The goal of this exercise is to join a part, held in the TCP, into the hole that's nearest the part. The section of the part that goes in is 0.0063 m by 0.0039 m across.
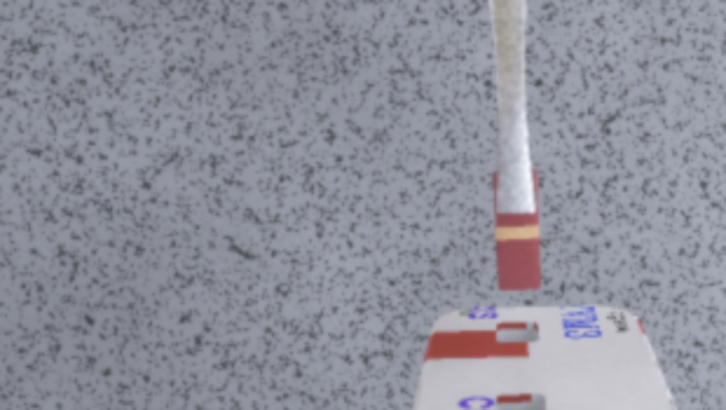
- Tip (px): [519, 282]
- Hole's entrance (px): [517, 331]
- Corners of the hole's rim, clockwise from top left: [496, 322], [537, 321], [539, 341], [496, 342]
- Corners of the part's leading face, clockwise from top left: [498, 276], [539, 274], [541, 289], [498, 291]
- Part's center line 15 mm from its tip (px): [512, 121]
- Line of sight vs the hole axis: 73 deg
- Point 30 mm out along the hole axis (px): [518, 23]
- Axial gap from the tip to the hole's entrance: 6 mm
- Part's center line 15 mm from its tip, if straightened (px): [519, 121]
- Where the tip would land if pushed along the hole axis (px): [519, 348]

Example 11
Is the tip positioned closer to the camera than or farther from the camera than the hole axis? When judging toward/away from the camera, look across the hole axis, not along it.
Closer

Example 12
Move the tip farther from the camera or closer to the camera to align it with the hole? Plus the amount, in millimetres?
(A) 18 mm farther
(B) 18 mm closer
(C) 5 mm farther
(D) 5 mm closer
C

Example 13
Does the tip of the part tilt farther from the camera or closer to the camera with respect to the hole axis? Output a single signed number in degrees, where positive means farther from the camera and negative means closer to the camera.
-2
